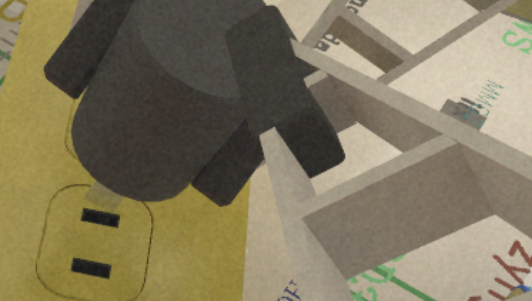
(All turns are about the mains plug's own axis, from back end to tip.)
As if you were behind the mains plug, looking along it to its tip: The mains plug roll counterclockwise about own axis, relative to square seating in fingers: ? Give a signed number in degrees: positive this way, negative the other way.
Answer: 14
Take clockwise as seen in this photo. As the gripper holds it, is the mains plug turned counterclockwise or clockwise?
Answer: Counterclockwise
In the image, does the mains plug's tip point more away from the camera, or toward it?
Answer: Away
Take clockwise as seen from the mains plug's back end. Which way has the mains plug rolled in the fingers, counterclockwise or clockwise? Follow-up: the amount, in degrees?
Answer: Counterclockwise, 14°
